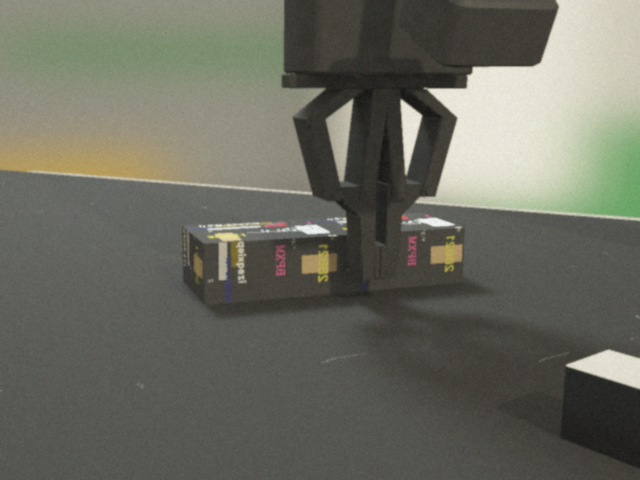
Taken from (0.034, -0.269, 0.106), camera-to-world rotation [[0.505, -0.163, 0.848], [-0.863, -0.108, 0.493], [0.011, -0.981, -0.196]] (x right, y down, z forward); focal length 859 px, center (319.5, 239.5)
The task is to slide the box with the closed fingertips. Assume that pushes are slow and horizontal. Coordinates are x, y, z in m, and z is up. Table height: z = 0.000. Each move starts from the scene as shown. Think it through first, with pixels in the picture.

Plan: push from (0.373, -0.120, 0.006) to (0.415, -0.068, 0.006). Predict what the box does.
Center of mass: (323, 254)
Path: (414, 299) to (354, 266)
Looking along the push, its line passes 0.018 m right of the center of mass.
Pushing on the right turns it counterclockwise.
Answer: It slides, and turns counterclockwise by about 15° (seen from above).

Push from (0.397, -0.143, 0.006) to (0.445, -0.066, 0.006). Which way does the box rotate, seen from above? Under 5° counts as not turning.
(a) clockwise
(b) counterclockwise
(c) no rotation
Center of mass: (323, 254)
Path: (483, 294) to (377, 255)
Looking along the push, its line passes 0.042 m right of the center of mass.
Pushing on the right turns it counterclockwise.
Answer: b

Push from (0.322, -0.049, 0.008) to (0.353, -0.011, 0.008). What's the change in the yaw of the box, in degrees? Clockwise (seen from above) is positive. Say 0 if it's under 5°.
Center of mass: (323, 254)
Path: (216, 297) to (191, 272)
Looking along the push, its line passes 0.066 m left of the center of mass.
Pushing on the left turns it clockwise.
Answer: 24

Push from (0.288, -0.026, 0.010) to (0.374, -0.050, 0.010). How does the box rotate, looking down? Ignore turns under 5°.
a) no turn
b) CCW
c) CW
Center of mass: (323, 254)
Path: (120, 304) to (283, 271)
The line of the push goes through the center of mass.
The fingertip meets that side 67° from head-on, so it slides along it, and the force ends up left of the center of mass.
That turns it clockwise.
Answer: c

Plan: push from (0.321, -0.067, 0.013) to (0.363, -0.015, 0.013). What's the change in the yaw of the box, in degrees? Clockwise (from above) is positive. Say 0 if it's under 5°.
Center of mass: (323, 254)
Path: (247, 292) to (210, 259)
Looking along the push, its line passes 0.056 m left of the center of mass.
Pushing on the left turns it clockwise.
Answer: 27
